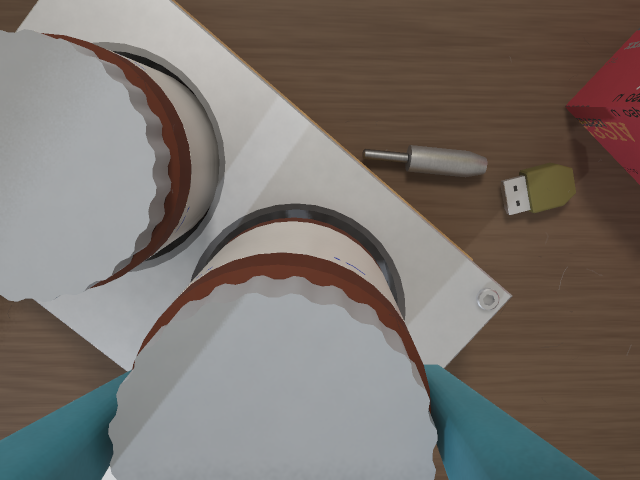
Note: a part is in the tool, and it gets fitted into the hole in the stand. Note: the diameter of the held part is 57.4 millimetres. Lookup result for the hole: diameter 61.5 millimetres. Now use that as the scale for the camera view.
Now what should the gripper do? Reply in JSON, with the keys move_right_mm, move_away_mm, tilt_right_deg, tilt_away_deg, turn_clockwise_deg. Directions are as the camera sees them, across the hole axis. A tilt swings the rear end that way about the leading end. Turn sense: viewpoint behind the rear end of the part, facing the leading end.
{"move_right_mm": 0.4, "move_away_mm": 0.1, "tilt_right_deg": 0, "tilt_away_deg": 0, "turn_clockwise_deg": 0}
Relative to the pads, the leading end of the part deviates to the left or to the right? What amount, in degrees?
0.0°
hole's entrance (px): x=296, y=312
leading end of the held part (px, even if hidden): x=294, y=311
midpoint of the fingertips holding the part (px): x=285, y=376
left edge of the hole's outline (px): x=194, y=297
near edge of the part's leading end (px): x=307, y=224
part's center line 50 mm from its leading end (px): x=284, y=378
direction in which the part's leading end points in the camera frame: [0.01, -0.18, 0.98]
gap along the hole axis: 0.2 mm
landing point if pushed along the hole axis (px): x=294, y=311
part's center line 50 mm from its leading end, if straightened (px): x=284, y=378
